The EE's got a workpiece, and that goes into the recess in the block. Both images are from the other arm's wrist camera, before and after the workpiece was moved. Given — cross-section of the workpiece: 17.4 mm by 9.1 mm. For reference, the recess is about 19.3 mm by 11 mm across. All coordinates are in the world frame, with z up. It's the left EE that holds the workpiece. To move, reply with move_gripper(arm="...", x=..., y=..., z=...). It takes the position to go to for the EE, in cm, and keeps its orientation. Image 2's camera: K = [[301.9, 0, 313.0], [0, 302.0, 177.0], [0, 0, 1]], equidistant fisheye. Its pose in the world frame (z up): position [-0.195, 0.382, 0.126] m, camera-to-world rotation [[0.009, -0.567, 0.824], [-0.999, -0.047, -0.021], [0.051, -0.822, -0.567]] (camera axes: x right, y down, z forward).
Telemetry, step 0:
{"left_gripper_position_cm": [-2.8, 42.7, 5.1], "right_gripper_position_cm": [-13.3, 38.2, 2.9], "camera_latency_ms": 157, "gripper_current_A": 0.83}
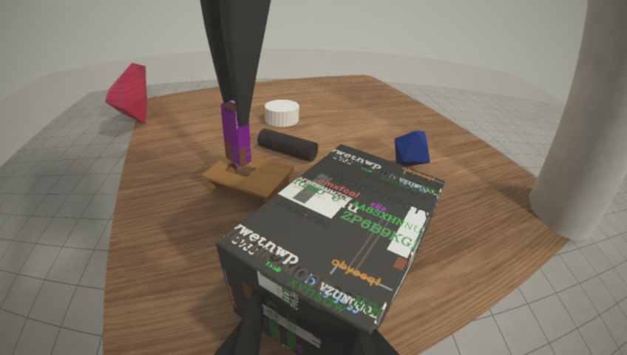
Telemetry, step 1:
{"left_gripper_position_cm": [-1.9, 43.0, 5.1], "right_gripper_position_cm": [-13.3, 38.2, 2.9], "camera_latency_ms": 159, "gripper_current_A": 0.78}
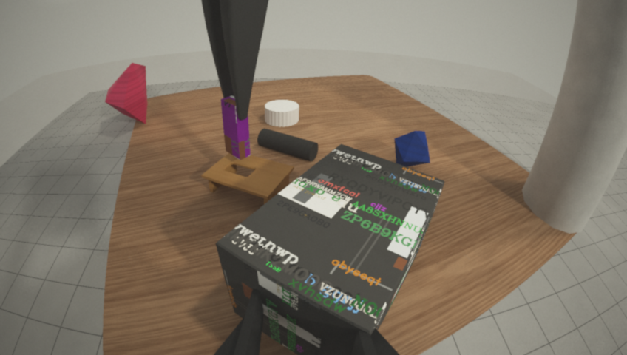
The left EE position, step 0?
[-2.8, 42.7, 5.1]

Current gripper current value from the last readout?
0.78 A
